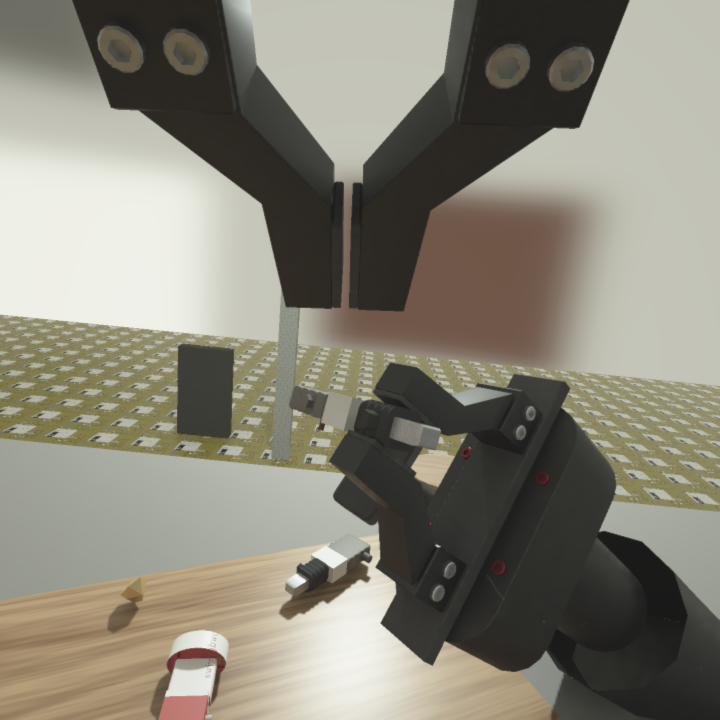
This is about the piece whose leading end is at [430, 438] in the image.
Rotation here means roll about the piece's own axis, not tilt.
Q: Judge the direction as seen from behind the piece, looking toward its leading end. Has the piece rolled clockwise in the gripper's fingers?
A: Yes
